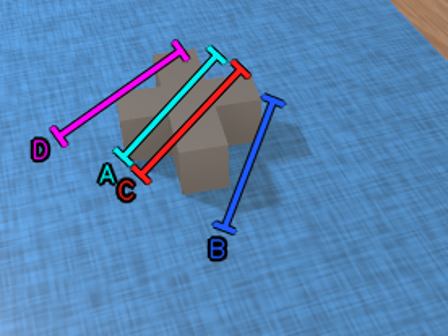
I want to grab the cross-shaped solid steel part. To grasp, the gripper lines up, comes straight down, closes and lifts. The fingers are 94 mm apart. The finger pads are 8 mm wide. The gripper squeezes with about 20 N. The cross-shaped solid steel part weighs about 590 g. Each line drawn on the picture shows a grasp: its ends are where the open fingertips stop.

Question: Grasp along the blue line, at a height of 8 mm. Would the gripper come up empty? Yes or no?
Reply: Yes
